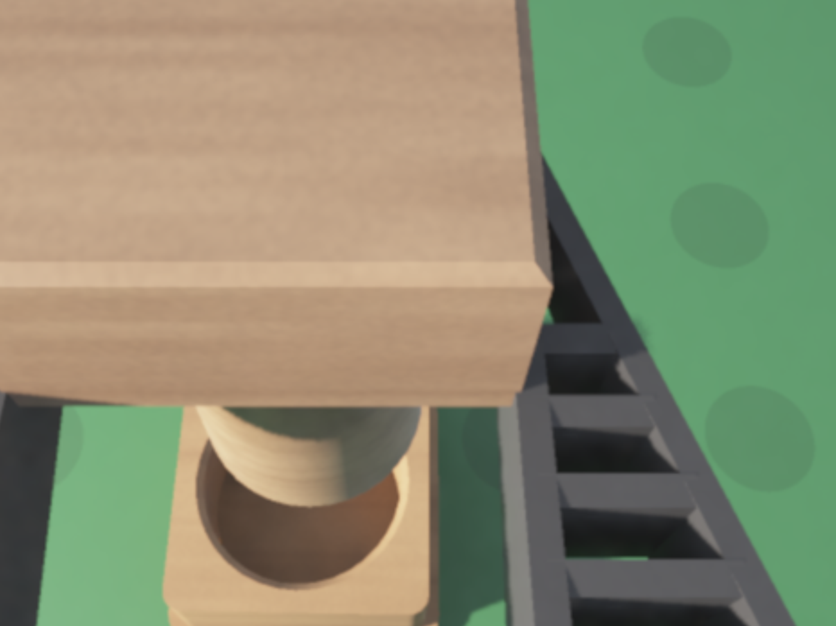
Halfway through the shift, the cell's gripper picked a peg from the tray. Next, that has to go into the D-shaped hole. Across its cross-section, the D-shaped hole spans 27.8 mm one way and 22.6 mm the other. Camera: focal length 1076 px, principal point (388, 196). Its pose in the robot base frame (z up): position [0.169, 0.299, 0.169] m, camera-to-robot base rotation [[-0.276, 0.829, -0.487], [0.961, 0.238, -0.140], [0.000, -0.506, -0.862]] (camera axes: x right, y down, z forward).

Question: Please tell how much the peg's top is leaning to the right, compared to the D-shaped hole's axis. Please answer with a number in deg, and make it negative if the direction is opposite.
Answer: 0
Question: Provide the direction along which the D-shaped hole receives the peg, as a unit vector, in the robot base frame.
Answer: [0.00, 0.00, -1.00]
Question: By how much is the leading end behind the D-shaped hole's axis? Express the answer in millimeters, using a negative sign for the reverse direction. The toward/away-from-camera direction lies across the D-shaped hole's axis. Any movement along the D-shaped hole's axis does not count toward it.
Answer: -1
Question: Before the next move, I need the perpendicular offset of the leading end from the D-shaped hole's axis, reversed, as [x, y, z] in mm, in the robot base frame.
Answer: [0.7, -3.7, 0.0]
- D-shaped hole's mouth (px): (302, 479)
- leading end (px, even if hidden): (314, 400)
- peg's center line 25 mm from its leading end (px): (298, 308)
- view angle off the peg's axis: 20°
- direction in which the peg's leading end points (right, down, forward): [0.00, 0.51, 0.86]
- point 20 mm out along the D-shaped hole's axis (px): (291, 433)
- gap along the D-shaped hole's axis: 33 mm
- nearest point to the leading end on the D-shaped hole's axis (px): (282, 397)
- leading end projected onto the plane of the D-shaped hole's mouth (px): (328, 481)
